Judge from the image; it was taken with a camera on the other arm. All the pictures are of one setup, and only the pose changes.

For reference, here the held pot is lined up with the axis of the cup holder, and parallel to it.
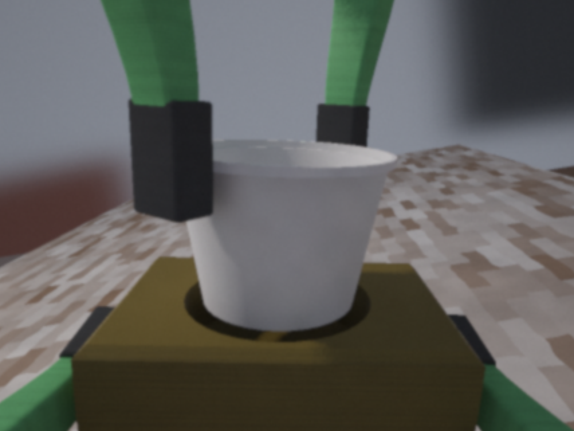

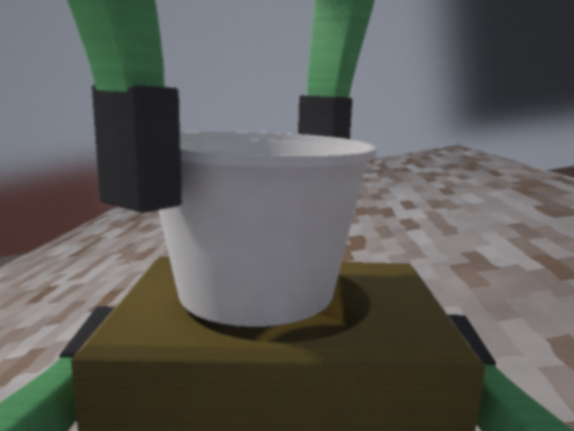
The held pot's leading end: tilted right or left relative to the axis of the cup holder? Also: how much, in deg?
0°
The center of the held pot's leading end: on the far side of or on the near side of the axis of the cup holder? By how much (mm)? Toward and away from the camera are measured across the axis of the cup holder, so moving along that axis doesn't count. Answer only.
Near side, 1.9 mm
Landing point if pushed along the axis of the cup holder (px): (257,298)
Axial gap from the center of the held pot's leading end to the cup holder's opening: 2.3 mm

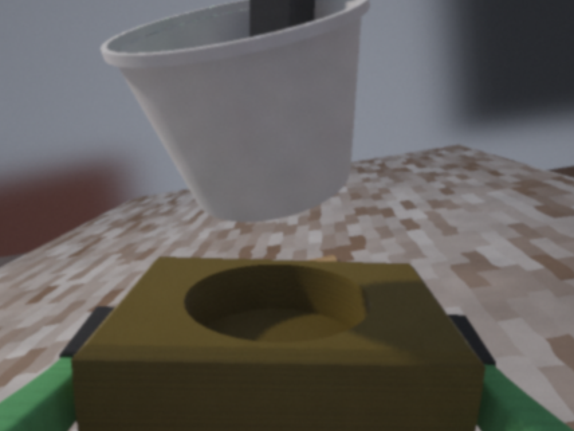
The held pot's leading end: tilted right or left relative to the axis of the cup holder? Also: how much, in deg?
Right, 13°
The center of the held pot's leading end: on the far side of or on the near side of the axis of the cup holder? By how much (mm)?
Far side, 1.6 mm
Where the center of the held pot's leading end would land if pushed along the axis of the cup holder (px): (270,293)
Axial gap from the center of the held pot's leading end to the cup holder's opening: 29.8 mm

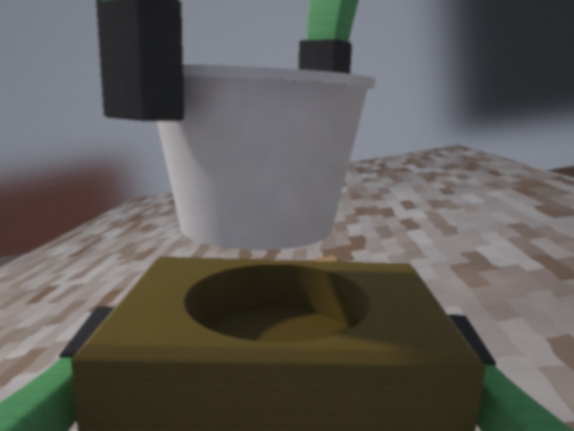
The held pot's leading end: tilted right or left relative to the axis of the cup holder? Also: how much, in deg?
0°
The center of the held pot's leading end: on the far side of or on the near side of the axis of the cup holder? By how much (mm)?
Far side, 3.7 mm
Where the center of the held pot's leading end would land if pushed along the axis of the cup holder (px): (257,289)
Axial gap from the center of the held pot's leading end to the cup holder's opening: 17.2 mm

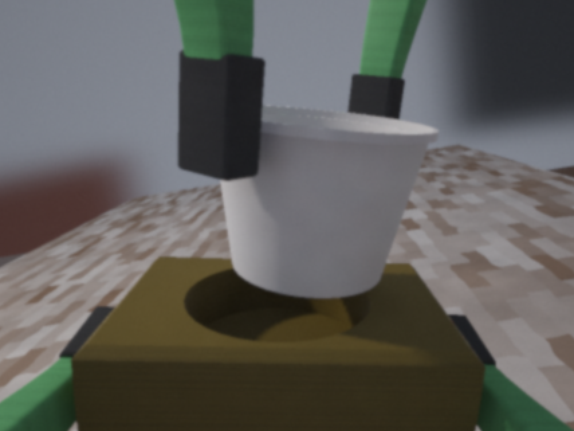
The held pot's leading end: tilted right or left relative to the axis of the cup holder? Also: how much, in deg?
Left, 3°
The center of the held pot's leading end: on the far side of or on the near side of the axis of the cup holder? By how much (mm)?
Far side, 1.5 mm
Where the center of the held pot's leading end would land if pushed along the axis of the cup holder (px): (305,294)
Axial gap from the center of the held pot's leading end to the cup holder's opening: 8.3 mm

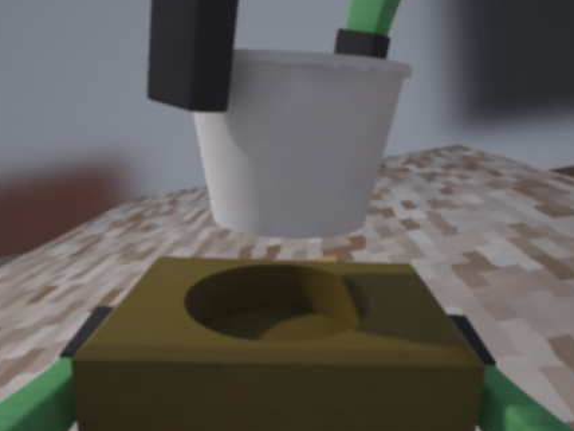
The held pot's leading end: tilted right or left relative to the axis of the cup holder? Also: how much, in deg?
0°
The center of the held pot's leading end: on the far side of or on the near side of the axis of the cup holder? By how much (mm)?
Far side, 3.1 mm
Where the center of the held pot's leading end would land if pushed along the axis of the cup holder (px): (287,291)
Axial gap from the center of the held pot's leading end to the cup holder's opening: 20.0 mm

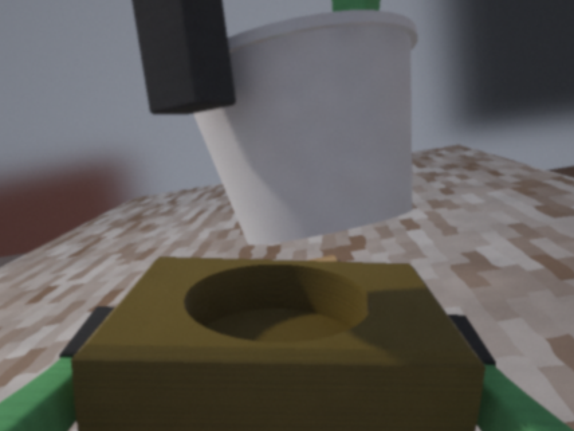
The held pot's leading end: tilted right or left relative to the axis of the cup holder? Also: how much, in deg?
Right, 14°
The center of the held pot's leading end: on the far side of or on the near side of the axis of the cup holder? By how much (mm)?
Near side, 8.5 mm
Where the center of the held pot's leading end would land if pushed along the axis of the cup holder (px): (324,312)
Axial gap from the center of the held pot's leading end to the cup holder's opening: 21.5 mm

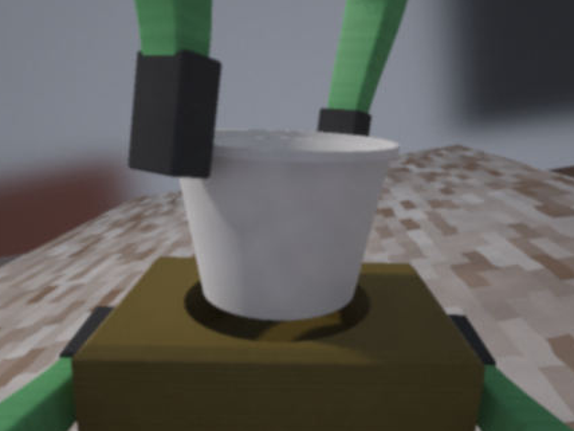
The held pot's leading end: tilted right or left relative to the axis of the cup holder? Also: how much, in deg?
0°
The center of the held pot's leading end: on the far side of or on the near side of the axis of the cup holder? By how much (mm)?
Near side, 0.8 mm
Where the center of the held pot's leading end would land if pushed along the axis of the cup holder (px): (279,297)
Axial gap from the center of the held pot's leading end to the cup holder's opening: 3.1 mm
